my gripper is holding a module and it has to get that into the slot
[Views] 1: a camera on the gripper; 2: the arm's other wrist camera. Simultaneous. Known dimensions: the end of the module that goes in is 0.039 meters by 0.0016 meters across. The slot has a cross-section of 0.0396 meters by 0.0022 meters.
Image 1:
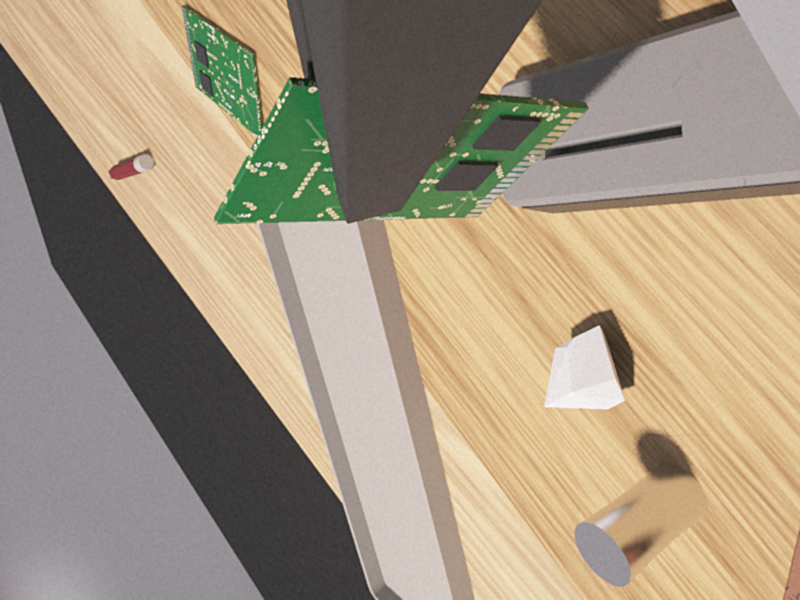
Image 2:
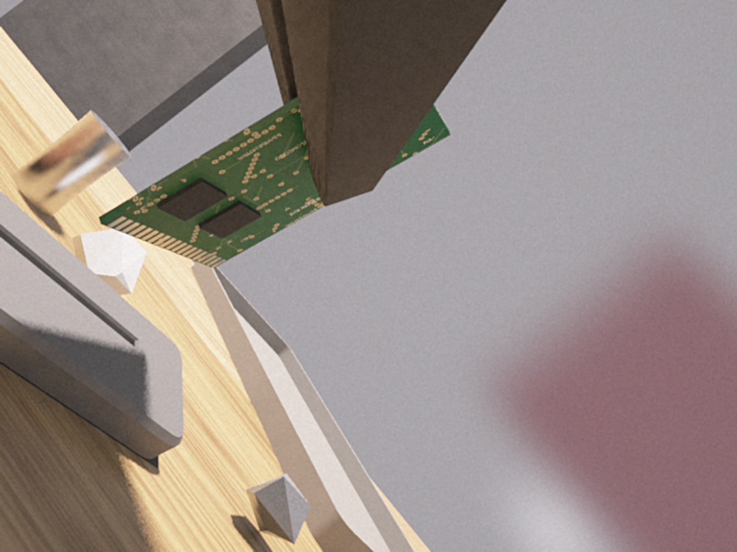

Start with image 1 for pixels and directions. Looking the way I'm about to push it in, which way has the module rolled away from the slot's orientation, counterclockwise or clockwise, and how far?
Counterclockwise, 29°.

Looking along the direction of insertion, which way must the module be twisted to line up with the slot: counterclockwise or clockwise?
clockwise

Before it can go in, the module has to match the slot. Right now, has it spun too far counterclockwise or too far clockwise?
counterclockwise

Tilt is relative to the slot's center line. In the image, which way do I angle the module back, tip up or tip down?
Tip up

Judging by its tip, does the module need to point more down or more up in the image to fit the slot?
up

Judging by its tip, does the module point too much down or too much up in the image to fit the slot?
down

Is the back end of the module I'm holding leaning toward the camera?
Yes.

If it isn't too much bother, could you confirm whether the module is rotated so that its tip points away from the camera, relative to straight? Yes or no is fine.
Yes

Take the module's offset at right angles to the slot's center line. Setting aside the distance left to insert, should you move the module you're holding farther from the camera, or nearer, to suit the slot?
Nearer

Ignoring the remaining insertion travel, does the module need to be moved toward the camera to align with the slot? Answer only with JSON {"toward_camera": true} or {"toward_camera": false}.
{"toward_camera": true}

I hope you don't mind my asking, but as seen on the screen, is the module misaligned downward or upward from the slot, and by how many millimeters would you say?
Downward, 4.6 mm

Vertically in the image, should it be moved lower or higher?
Higher

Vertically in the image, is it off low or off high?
Low
